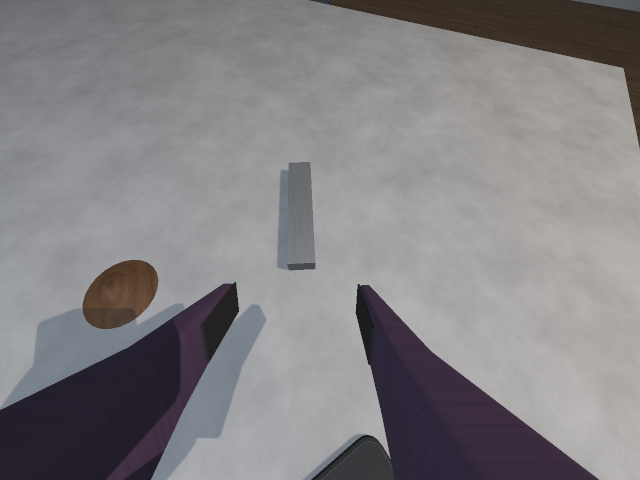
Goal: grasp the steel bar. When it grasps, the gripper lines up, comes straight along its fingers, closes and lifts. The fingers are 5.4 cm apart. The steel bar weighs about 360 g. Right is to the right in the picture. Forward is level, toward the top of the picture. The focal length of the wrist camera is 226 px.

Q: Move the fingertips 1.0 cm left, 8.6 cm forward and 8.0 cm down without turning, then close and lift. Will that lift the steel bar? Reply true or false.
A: true

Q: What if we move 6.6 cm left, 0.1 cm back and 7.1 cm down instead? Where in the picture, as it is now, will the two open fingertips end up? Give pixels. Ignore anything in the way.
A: (176, 321) and (250, 322)

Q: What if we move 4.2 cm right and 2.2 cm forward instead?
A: (328, 253) and (436, 255)

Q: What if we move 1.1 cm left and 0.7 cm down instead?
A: (219, 300) and (332, 301)
